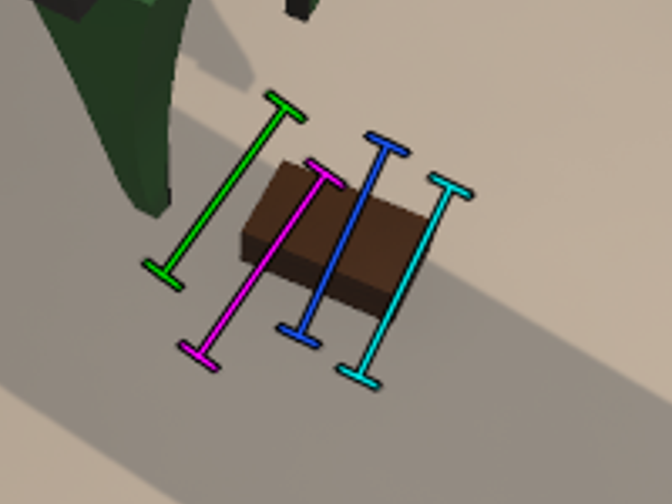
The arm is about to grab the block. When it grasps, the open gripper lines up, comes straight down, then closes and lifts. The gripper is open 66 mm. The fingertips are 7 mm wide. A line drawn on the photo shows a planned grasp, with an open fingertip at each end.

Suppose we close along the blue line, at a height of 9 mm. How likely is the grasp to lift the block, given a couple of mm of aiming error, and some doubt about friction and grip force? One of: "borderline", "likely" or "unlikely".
likely
